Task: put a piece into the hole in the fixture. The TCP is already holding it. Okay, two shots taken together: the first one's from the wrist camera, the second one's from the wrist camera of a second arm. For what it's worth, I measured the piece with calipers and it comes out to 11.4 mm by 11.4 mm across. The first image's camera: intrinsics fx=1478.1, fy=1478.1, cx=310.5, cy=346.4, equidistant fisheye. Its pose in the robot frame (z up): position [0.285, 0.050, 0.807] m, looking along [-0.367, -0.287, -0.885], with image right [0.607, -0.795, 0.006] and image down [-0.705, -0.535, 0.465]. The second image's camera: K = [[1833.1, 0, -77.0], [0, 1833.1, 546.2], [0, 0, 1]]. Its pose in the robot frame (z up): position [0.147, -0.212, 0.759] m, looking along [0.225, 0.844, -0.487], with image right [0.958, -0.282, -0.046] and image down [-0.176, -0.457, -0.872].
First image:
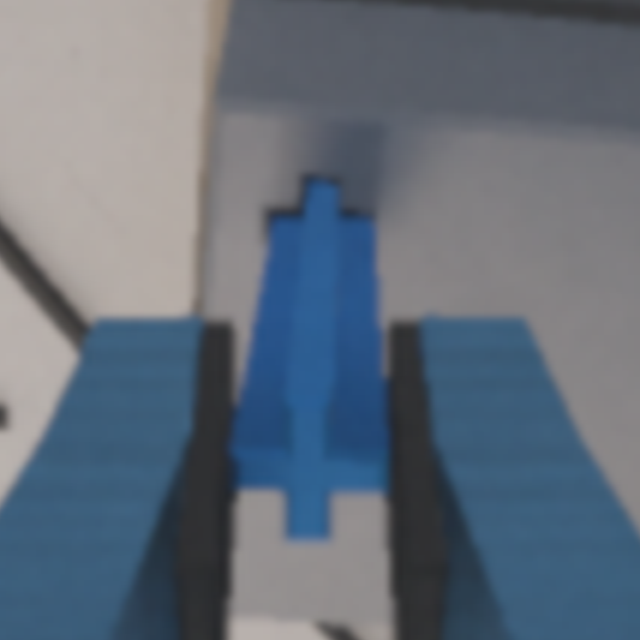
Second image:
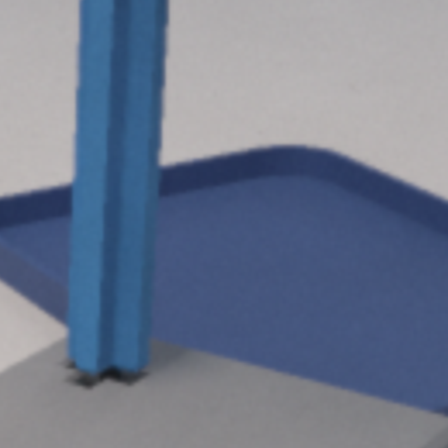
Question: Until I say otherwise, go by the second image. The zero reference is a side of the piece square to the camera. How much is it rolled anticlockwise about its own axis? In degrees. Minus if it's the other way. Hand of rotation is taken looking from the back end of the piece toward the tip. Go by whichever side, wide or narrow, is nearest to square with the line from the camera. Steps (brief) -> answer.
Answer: Across its tip, its midline runs from (76, 358) to (138, 370)
Square to the camera, that would run from (71, 363) to (143, 366)
So it's rolled about 30° clockwise
Final answer: -30
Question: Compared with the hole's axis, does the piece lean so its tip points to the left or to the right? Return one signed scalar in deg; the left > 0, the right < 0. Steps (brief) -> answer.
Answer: Tip at (107, 364)
30 mm back along its center line: (117, 148)
If it were straight, that would be at (107, 155)
The difference has a component of 9.6 px to the right
At about 7.57 px/mm, that's 9.6 / 7.57 = 1.3 mm
Its back end leans asin(1.3 / 30) = 2° that way, so its tip points to the left
Final answer: 2
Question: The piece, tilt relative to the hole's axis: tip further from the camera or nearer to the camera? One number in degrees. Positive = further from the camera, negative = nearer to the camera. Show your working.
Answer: If it were straight, the piece would be seen about 66° from end-on
It's seen about 74° from end-on
Its back end leans 74 - 66 = 8° further from the camera, so its tip points nearer to the camera
Final answer: -8
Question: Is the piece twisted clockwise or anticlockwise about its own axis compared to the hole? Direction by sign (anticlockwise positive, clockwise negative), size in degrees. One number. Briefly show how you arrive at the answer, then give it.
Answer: Across its tip, its midline runs from (76, 358) to (138, 370)
Matched to the hole, that would run from (78, 357) to (136, 371)
So it's rolled about 4° anticlockwise
Final answer: 4
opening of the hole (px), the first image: (317, 228)
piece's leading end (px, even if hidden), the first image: (323, 231)
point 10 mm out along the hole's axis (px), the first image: (318, 265)
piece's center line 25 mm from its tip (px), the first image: (319, 301)
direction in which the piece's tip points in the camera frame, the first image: [0.03, -0.34, 0.94]
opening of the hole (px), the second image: (102, 369)
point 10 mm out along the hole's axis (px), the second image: (102, 302)
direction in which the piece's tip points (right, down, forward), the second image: [-0.01, 0.93, 0.37]
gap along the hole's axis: 0.8 mm
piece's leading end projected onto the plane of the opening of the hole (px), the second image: (107, 370)
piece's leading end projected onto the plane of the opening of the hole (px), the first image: (323, 228)
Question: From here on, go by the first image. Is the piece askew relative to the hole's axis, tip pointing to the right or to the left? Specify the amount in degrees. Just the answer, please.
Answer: 2° right
